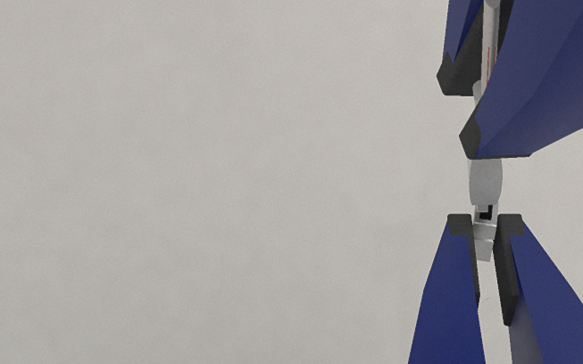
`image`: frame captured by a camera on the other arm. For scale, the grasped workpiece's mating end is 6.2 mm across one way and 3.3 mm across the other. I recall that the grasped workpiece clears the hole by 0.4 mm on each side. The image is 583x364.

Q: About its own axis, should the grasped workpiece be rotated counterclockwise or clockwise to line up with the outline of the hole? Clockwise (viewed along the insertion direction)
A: clockwise

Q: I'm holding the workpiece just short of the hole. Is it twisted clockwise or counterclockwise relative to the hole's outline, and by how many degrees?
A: Counterclockwise, 9.9 degrees.

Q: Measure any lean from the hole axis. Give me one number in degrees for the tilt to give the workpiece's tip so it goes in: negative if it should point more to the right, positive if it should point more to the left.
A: +3.0°

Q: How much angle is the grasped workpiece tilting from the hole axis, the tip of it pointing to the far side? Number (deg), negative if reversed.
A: 2.1

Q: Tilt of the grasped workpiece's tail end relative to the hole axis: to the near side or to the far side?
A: near side

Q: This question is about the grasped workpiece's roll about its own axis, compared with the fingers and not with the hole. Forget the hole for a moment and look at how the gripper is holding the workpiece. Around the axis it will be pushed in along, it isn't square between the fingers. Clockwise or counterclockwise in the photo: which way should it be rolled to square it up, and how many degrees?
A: counterclockwise, 15.3 degrees

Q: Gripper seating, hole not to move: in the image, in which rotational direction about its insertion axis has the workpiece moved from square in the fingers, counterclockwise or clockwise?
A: Clockwise

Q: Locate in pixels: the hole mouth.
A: (486, 211)

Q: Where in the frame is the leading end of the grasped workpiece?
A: (481, 205)

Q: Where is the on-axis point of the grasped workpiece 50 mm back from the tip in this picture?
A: (487, 82)

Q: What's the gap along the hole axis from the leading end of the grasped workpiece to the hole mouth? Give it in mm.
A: 3 mm

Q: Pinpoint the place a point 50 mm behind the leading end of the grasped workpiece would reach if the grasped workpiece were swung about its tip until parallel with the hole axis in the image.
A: (499, 79)

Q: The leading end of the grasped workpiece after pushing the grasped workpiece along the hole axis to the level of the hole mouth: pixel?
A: (481, 210)

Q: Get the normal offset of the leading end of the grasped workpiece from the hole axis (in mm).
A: 2 mm
